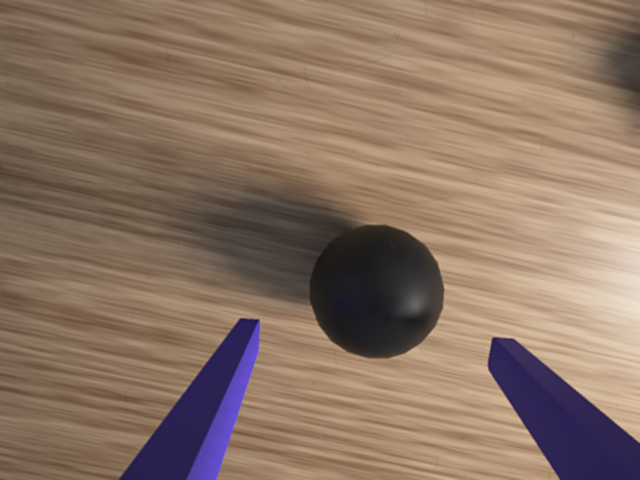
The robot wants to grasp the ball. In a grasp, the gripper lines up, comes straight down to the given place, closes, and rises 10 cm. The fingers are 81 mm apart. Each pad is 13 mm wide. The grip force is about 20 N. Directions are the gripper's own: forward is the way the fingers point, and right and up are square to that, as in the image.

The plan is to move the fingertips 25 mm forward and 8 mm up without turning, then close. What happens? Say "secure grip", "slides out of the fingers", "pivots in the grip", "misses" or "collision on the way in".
secure grip
